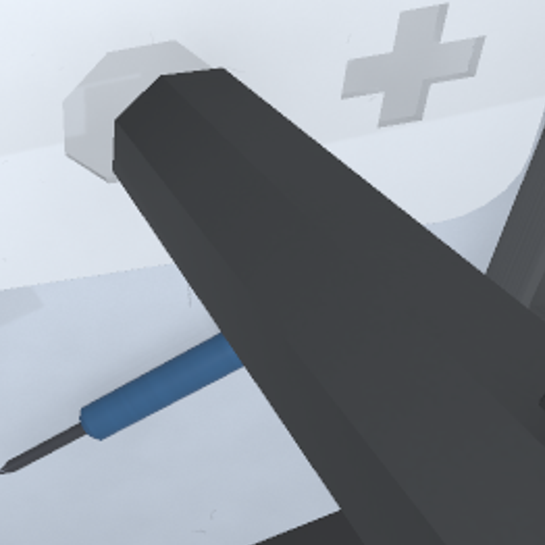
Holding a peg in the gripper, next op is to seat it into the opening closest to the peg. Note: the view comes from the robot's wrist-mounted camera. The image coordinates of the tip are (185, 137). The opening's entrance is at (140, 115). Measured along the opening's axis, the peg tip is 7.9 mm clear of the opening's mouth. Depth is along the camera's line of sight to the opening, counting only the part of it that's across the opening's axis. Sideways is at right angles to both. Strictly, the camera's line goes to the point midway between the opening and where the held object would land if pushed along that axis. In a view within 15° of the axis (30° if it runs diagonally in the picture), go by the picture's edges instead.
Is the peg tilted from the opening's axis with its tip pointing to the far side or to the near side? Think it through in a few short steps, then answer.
Tip at (185, 137)
50 mm back along its center line: (336, 299)
If it were straight, that would be at (332, 313)
The difference has a component of 10.3 px to the near side
At about 5.12 px/mm, that's 10.3 / 5.12 = 2.0 mm
Its rear end leans asin(2.0 / 50) = 2° that way, so its tip points to the far side
Final answer: Far side

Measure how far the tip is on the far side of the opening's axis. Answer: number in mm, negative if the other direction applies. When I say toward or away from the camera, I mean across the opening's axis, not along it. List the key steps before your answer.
Tip at (185, 137), opening at (140, 115)
Gap along the axis ≈ 7.9 mm
Pushed straight in, it lands at (169, 118)
Its miss has a component of 18.7 px to the far side
Scale that way ≈ 4.09 px/mm
Offset = 18.7 / 4.09 = 4.6 mm
Final answer: 4.6
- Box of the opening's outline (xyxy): [63, 42, 219, 181]
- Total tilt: 3°
